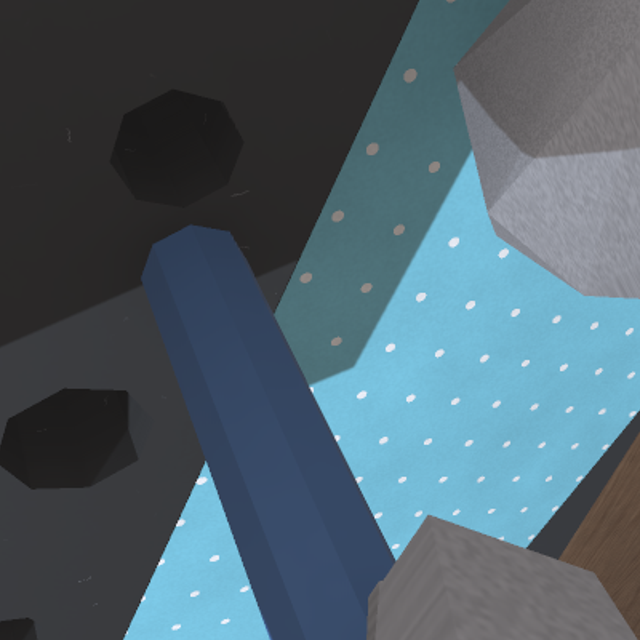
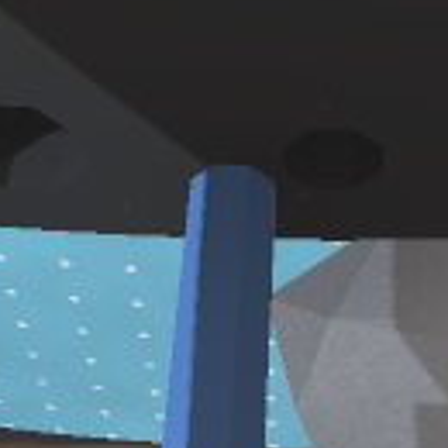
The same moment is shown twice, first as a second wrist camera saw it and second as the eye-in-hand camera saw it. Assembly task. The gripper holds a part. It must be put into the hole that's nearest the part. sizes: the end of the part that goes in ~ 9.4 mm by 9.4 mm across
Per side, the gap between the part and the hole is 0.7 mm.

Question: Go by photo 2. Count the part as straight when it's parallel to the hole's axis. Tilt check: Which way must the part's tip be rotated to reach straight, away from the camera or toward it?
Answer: The tip must be rotated 2° toward the camera.
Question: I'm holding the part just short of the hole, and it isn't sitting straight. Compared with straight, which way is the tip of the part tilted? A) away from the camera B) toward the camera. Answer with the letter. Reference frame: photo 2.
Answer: A
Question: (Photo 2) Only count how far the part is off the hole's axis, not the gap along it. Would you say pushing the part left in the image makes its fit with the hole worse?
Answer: Yes
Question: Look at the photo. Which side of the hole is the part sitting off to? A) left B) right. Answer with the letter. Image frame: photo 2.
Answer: A
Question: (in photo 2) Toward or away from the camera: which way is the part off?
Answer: Away from the camera
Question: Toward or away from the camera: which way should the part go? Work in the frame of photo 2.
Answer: Toward the camera
